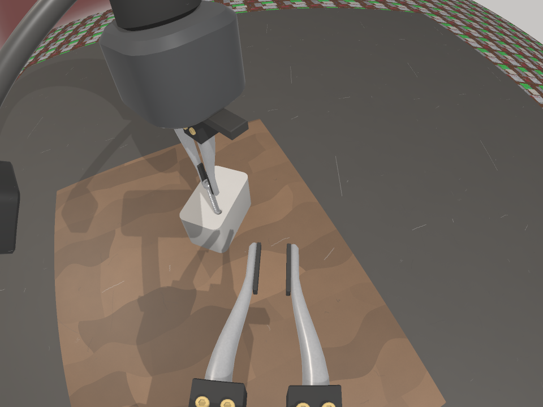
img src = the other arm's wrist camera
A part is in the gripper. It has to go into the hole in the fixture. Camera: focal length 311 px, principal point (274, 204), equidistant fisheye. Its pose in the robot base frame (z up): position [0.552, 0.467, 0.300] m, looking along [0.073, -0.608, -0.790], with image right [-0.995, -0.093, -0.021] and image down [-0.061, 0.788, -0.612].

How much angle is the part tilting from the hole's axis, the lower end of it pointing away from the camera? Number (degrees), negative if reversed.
1
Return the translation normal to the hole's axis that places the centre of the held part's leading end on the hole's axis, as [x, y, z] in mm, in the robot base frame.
[0.0, -2.8, 0.0]
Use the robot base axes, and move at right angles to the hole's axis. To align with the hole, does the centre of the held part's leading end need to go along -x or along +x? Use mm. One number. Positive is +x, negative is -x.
0.0
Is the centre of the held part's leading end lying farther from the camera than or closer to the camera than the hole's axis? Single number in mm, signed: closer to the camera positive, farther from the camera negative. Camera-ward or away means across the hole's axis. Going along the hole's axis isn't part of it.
2.6
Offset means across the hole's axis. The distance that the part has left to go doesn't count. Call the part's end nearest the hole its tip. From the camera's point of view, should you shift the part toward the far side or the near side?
The far side
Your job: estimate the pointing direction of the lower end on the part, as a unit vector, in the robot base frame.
[-0.03, -0.03, -1.00]
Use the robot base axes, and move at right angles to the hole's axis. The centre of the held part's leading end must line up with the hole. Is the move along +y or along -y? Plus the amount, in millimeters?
-y, 2.8 mm
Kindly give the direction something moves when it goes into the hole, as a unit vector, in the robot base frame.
[0.00, 0.00, -1.00]
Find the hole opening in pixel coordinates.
(218, 211)
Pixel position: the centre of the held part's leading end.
(217, 211)
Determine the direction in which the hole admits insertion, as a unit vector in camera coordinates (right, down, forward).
[0.02, 0.61, 0.79]
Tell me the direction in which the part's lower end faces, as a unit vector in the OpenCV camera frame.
[0.05, 0.59, 0.80]
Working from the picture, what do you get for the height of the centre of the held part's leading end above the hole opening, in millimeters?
3.9 mm
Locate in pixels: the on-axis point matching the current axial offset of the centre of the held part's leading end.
(217, 208)
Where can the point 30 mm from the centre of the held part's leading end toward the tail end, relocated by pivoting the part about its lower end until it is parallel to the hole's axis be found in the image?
(210, 187)
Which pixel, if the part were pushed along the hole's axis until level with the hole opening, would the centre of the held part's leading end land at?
(217, 213)
